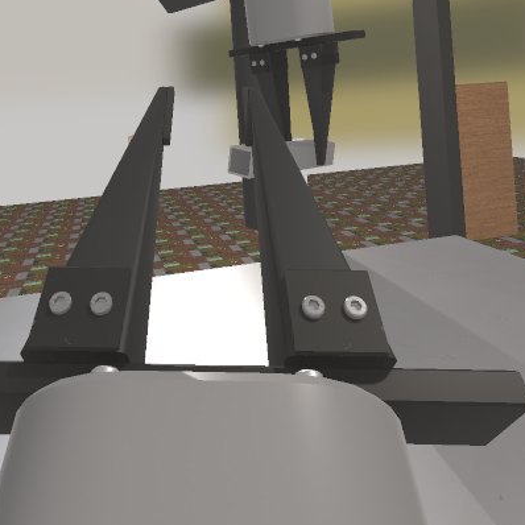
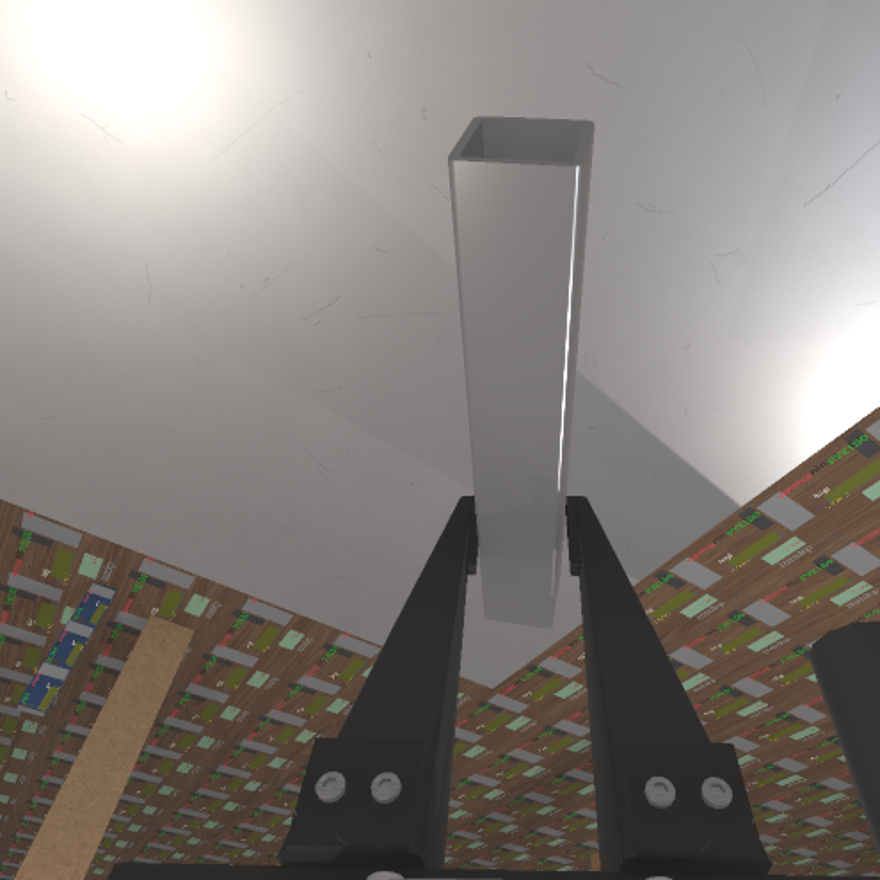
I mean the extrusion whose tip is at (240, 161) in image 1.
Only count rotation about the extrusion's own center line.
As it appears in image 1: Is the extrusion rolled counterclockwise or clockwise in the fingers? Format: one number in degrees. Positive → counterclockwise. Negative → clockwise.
-9
